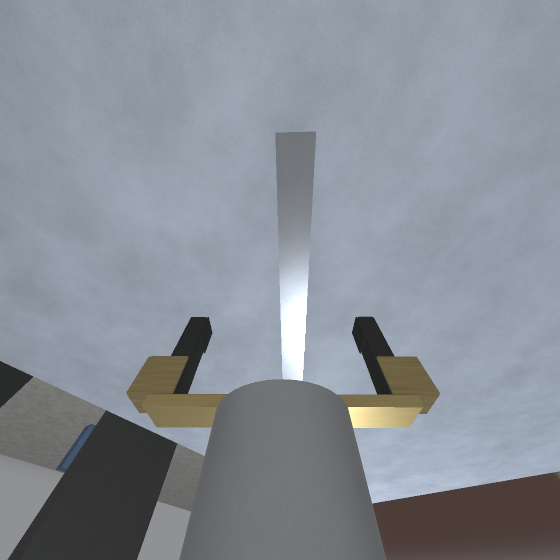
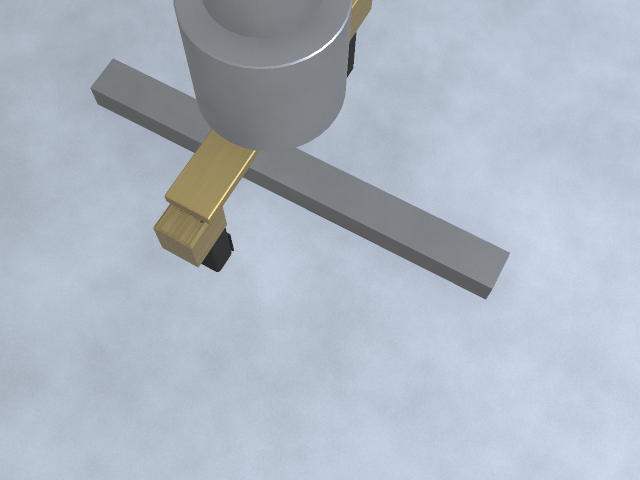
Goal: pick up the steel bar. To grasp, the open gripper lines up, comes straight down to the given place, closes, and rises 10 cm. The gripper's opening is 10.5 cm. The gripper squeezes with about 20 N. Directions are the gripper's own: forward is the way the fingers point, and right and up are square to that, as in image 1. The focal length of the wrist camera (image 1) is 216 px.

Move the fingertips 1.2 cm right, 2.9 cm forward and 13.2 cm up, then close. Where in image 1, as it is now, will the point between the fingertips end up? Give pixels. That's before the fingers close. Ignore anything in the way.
(303, 100)

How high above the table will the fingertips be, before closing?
1.2 cm

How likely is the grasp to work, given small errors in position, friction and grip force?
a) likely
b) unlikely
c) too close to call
b
